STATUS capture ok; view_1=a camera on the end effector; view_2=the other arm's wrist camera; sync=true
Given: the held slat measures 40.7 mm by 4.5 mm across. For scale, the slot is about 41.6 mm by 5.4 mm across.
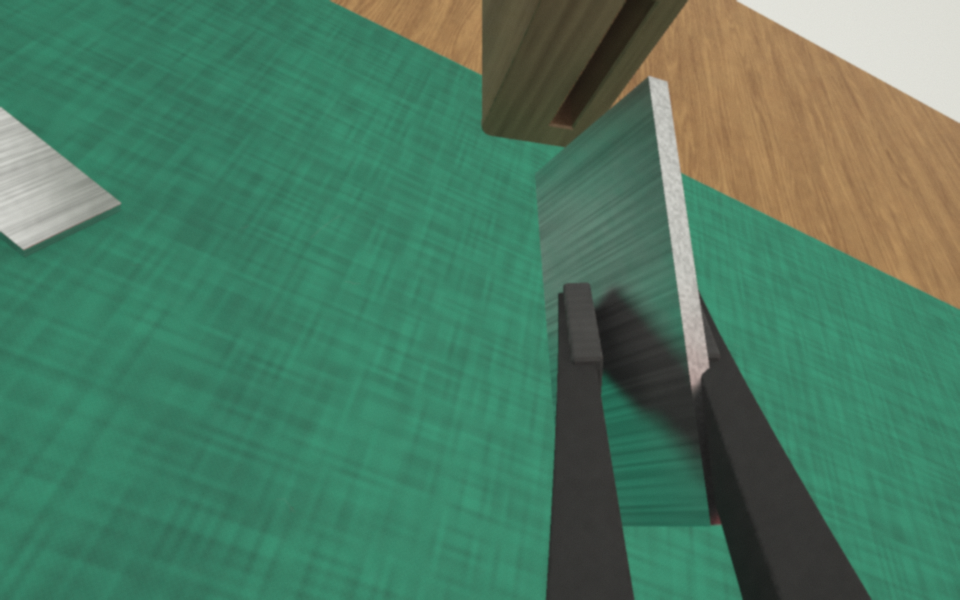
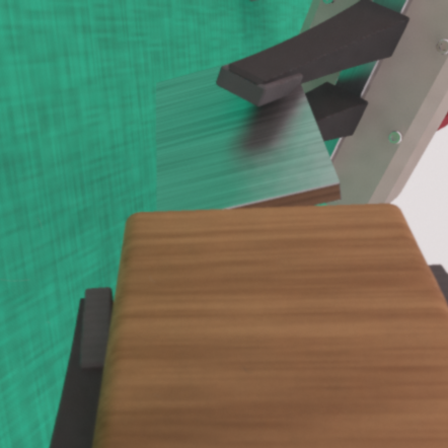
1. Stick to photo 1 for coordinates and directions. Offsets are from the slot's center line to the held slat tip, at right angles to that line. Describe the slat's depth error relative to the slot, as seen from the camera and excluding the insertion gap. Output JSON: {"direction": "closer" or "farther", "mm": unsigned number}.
{"direction": "farther", "mm": 2.8}
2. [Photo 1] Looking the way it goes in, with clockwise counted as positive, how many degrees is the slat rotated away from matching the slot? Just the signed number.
+12
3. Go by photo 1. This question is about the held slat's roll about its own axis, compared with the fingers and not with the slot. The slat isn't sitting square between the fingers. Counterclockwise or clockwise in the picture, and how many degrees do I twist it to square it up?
Counterclockwise, 31°
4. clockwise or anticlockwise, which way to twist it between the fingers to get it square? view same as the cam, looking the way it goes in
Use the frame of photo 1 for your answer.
anticlockwise
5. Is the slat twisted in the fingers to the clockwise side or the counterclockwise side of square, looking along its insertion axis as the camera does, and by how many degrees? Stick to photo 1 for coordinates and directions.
the clockwise side, 31 degrees
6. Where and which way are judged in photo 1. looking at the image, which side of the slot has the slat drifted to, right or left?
left
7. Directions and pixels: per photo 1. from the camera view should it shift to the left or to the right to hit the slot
to the right
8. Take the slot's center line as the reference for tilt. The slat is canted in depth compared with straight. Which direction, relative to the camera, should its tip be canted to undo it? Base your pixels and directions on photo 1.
Away from the camera
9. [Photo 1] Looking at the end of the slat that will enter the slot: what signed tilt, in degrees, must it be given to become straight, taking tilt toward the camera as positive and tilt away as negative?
-4°
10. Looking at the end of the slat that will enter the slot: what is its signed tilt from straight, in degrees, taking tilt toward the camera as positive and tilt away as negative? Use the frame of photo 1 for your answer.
4°
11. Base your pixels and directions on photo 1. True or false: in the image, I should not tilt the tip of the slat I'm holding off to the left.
True
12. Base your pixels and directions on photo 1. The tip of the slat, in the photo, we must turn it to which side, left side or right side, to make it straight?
right
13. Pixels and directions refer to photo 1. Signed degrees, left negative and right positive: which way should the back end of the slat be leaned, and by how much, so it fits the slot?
-2°
